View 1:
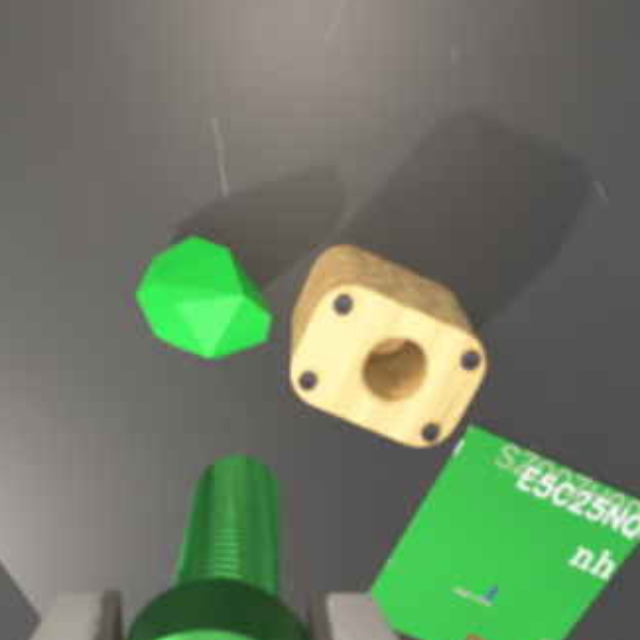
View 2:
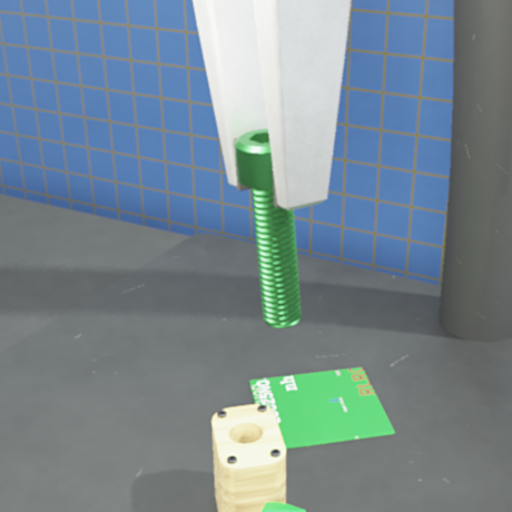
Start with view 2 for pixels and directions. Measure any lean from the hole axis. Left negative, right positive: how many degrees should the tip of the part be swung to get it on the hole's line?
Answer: -4°

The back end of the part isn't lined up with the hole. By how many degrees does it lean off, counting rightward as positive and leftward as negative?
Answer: -4°

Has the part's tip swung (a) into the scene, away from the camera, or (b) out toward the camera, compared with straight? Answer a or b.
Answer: a

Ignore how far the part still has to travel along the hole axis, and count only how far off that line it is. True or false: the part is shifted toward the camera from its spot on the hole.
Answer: True

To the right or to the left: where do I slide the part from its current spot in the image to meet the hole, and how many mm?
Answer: To the left, 17.0 mm

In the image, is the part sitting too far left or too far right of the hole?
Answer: Right

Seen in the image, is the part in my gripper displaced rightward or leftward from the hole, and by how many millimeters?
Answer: Rightward, 17.0 mm
